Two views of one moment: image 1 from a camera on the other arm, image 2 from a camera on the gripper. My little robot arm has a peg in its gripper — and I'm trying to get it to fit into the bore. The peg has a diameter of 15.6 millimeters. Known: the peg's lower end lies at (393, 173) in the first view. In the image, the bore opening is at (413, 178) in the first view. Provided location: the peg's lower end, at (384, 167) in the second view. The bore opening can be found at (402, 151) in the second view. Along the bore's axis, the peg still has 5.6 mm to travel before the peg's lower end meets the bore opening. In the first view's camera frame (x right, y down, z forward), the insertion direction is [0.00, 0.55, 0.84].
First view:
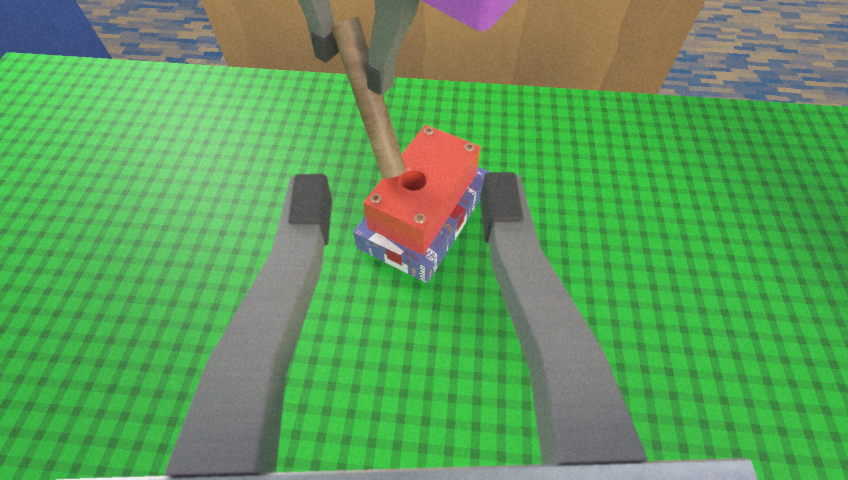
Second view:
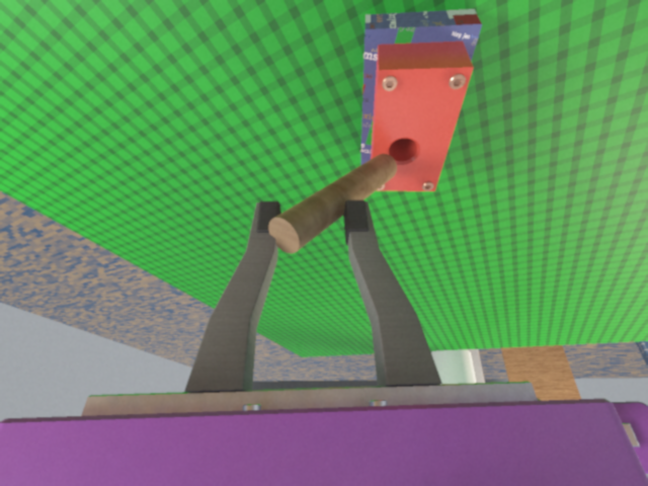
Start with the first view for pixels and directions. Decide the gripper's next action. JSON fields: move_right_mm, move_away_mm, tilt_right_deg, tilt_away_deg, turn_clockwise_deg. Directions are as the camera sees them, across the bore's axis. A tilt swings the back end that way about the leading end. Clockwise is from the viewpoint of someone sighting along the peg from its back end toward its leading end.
{"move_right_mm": 11.8, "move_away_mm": -0.1, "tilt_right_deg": 14, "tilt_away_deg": -32, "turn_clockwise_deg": 0}
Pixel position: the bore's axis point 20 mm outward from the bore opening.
(413, 155)
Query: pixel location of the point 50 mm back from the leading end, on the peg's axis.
(366, 90)
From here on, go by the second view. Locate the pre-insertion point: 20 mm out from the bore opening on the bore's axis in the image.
(405, 176)
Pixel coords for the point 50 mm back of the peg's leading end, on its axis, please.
(335, 200)
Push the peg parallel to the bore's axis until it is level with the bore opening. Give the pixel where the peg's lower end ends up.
(384, 160)
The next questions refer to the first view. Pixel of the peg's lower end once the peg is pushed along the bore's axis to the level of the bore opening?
(394, 179)
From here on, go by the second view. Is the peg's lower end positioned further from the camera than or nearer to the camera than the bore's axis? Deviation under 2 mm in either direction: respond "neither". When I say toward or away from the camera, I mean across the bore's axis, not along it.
Further
